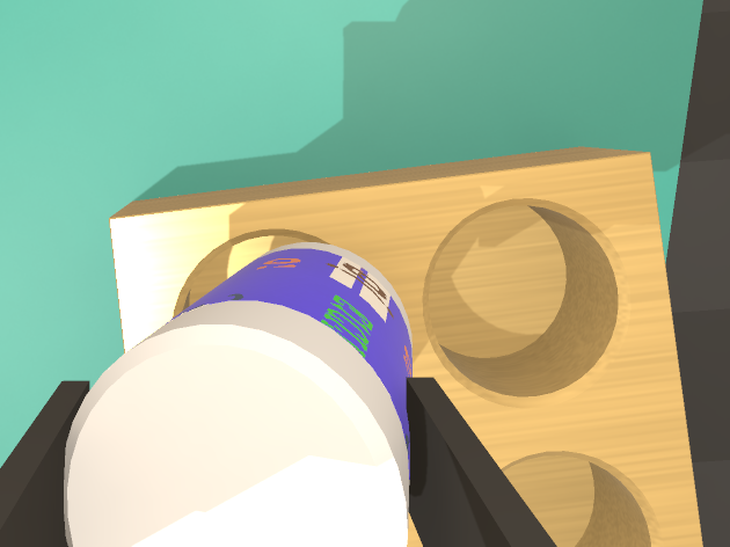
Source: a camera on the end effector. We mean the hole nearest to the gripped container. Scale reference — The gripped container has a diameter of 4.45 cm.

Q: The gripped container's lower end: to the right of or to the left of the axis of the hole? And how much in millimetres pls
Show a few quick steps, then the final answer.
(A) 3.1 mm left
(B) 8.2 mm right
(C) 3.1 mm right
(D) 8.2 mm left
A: Leading end at (313, 338), hole at (275, 333)
Gap along the axis ≈ 4.9 mm
Pushed straight in, it lands at (311, 332)
Its miss has a component of 34.8 px to the right
Scale that way ≈ 4.24 px/mm
Offset = 34.8 / 4.24 = 8.2 mm
So: B

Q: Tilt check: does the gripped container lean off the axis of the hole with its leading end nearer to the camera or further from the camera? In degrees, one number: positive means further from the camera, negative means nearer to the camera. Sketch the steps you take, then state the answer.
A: Leading end at (313, 338)
50 mm back along its center line: (269, 421)
If it were straight, that would be at (342, 433)
The difference has a component of 24.9 px nearer to the camera
At about 6.29 px/mm, that's 24.9 / 6.29 = 4.0 mm
Its back end leans asin(4.0 / 50) = 5° that way, so its leading end points further from the camera
So: 5

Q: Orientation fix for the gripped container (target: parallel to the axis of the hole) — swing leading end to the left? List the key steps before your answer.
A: Leading end at (313, 338)
50 mm back along its center line: (269, 421)
If it were straight, that would be at (342, 433)
The difference has a component of 68.6 px to the left
At about 6.23 px/mm, that's 68.6 / 6.23 = 11.0 mm
Its back end leans asin(11.0 / 50) = 13° that way, so its leading end points to the right
So: Yes

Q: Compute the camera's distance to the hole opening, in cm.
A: 17.9 cm

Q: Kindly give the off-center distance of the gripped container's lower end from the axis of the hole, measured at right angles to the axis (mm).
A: 8.4 mm
